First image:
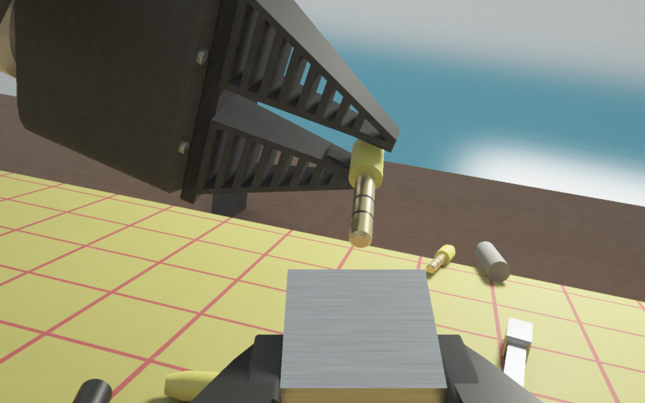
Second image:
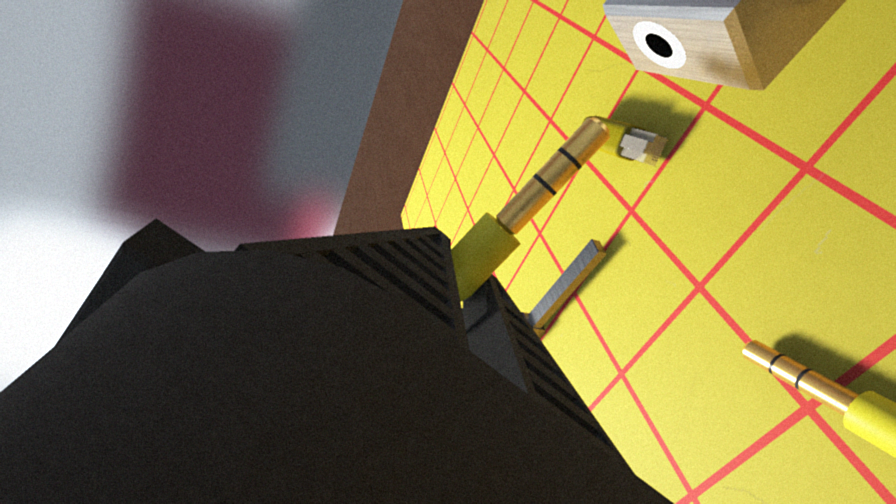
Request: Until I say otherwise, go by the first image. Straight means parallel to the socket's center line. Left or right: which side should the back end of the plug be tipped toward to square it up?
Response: Left
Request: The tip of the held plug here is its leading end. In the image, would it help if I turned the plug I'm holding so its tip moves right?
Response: Yes
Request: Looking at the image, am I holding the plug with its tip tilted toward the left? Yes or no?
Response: Yes
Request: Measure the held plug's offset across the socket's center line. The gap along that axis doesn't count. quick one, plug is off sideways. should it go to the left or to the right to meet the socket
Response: to the right
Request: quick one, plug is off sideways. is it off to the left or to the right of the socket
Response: to the left
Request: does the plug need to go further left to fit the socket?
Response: no
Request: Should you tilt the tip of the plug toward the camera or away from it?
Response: away
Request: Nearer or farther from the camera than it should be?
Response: farther
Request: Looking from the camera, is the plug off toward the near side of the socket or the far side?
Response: Far side
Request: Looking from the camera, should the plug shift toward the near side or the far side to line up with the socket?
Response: Near side
